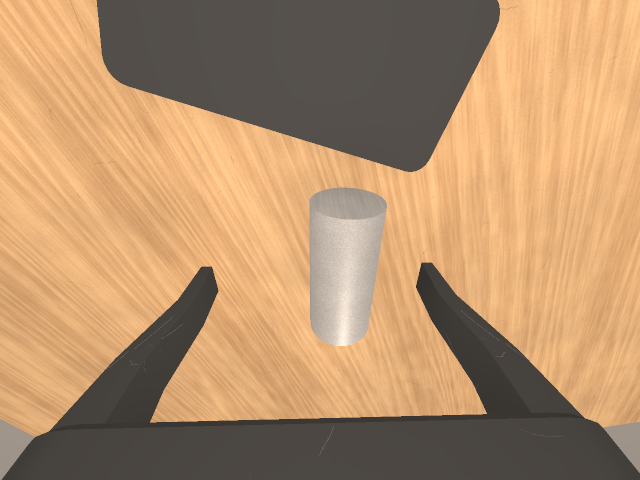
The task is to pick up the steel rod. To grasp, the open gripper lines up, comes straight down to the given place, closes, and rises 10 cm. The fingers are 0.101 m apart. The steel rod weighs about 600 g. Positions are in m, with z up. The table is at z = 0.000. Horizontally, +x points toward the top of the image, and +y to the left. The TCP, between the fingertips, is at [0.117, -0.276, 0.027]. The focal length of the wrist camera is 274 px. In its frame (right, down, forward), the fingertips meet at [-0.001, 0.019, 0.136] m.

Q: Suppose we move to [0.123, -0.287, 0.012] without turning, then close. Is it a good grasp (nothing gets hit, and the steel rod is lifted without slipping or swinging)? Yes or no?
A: Yes
